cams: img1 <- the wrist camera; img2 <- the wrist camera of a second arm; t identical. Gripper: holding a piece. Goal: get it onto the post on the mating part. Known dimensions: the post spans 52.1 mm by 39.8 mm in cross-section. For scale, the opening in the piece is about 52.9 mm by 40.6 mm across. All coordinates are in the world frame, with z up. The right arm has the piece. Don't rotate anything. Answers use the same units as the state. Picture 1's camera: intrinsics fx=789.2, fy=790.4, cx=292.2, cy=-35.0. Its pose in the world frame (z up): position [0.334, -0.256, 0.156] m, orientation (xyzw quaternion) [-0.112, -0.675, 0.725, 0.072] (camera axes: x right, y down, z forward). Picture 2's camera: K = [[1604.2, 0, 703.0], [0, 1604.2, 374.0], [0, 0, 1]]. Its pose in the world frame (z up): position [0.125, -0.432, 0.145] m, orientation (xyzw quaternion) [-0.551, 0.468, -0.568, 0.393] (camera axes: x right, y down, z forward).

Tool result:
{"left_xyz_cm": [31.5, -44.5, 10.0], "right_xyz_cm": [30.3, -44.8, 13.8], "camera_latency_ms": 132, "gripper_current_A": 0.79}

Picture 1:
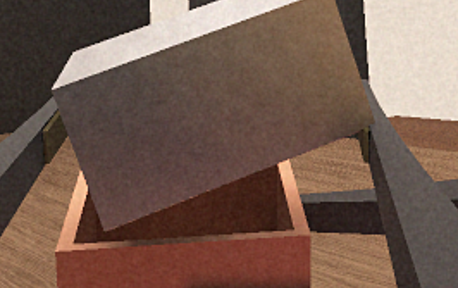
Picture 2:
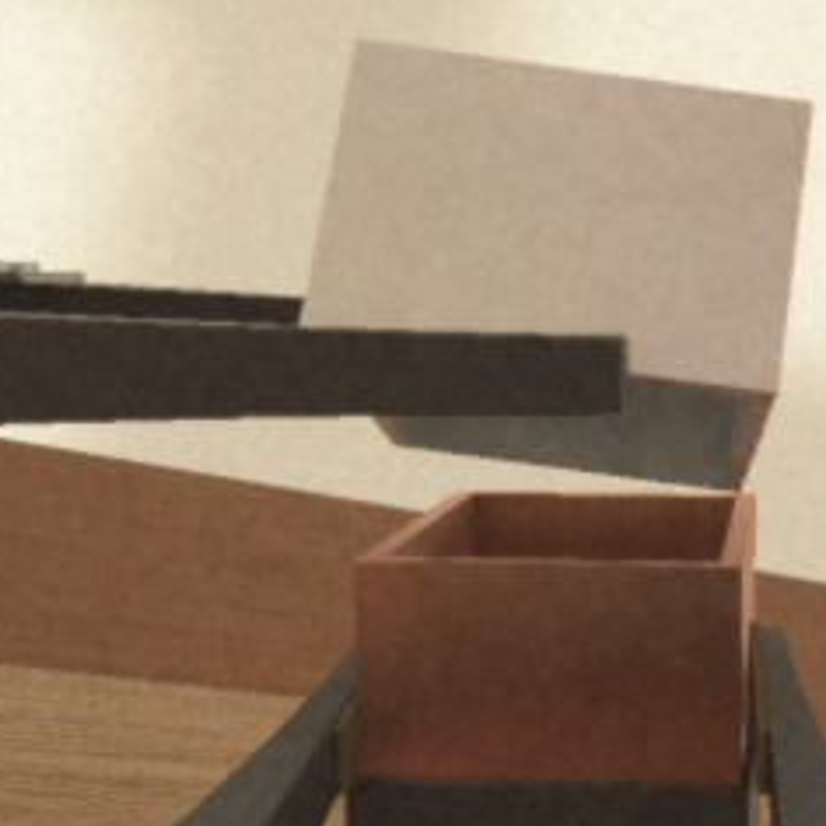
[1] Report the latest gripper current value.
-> 0.79 A
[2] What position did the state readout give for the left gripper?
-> [31.5, -44.5, 10.0]
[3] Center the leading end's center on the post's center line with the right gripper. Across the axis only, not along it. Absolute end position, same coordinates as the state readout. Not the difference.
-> [31.3, -45.1, 13.9]
